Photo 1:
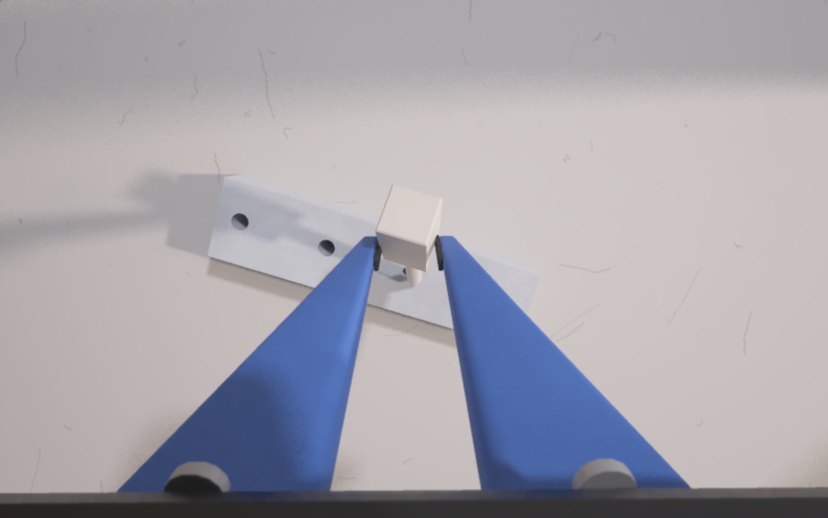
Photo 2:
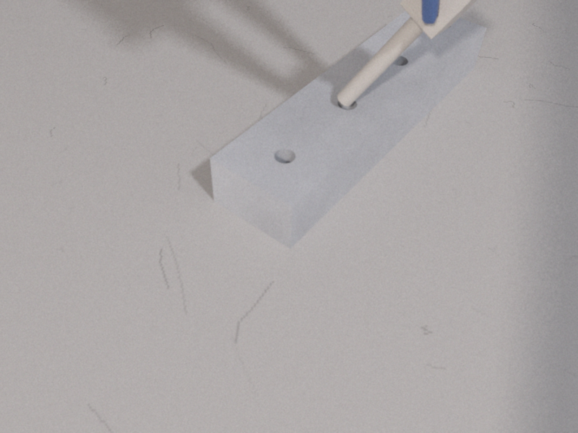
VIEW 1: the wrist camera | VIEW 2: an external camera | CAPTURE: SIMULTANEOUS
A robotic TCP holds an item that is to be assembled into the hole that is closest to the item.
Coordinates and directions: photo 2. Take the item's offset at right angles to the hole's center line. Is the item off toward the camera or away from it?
toward

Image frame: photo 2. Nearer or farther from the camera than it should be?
nearer

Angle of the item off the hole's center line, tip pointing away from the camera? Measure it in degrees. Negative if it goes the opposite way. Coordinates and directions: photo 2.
6

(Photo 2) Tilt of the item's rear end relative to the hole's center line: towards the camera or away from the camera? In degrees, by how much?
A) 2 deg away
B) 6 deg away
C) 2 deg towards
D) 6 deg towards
D

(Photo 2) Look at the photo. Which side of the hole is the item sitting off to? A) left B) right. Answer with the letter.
A

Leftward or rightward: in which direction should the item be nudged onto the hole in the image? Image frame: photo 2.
Rightward
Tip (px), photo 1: (414, 277)
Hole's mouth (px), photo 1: (410, 273)
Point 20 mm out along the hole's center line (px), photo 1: (410, 287)
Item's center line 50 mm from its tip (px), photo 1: (411, 241)
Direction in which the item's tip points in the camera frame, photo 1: [0.02, 0.30, 0.95]
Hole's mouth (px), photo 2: (347, 103)
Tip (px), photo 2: (343, 99)
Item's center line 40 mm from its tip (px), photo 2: (413, 27)
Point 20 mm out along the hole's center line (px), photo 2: (353, 58)
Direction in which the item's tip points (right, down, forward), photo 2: [-0.50, 0.46, 0.74]
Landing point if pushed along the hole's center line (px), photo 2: (343, 105)
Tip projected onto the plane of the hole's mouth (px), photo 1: (414, 276)
